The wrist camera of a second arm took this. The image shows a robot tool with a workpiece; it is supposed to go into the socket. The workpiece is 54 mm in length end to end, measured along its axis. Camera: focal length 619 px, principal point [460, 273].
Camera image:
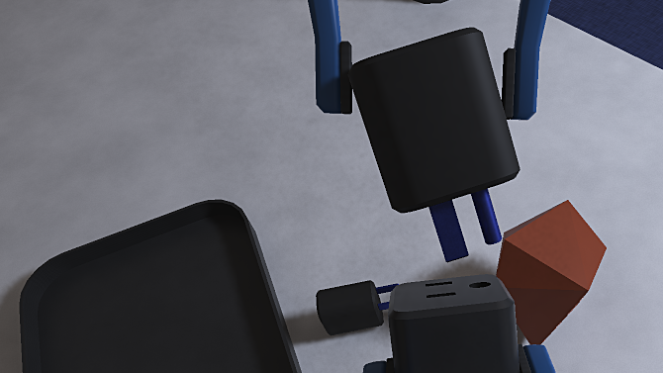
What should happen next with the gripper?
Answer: Tilt the workpiece's back end 11° right, pivoting on its tip. Move the workpiece 5 mm left and 2 mm closer to the camera. Then slide it straight in.
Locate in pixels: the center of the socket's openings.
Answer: [458, 287]
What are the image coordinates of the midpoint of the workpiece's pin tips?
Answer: [473, 248]
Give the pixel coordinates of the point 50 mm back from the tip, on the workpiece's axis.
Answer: [418, 64]
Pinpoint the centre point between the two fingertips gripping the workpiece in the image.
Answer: [427, 116]
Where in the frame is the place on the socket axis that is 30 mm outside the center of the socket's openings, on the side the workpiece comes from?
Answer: [447, 177]
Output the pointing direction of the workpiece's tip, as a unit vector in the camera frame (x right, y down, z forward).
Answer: [0.29, 0.93, 0.23]
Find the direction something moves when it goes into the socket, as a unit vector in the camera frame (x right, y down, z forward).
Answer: [0.09, 0.97, 0.22]
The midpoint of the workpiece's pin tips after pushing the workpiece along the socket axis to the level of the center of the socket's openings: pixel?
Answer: [476, 284]
